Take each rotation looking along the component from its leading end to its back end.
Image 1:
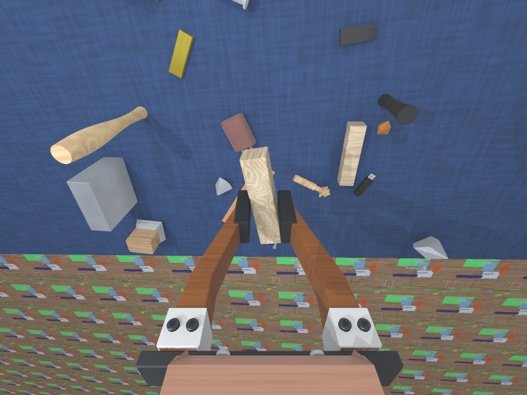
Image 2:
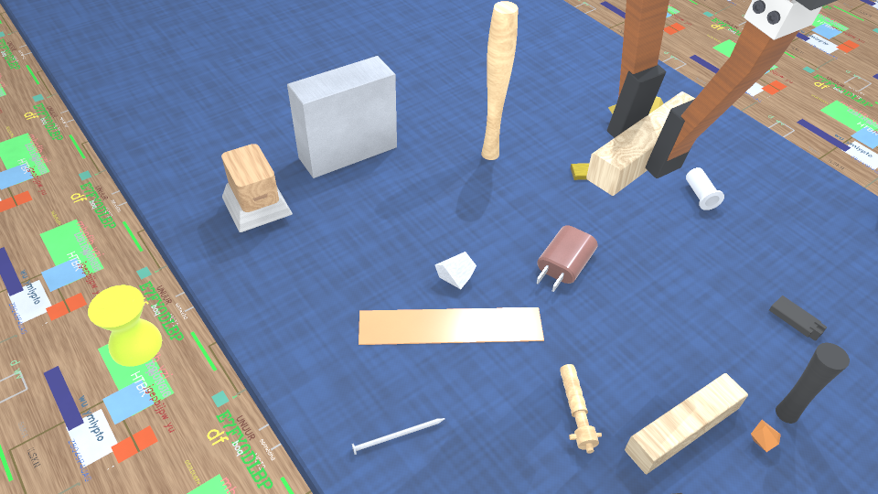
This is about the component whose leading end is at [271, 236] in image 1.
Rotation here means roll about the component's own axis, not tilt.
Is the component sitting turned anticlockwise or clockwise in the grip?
anticlockwise
